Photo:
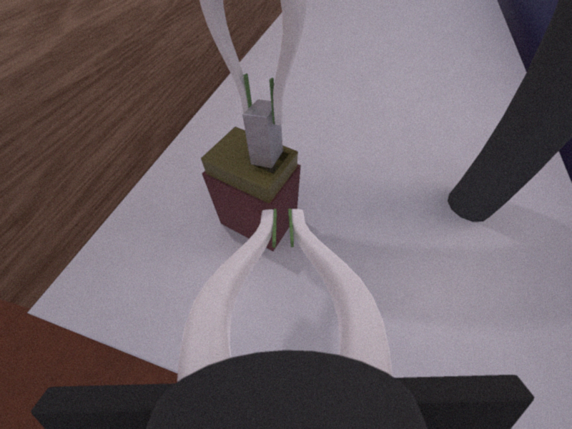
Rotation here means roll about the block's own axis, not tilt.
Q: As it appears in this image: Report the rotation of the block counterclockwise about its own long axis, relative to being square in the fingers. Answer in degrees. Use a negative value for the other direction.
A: 9.8
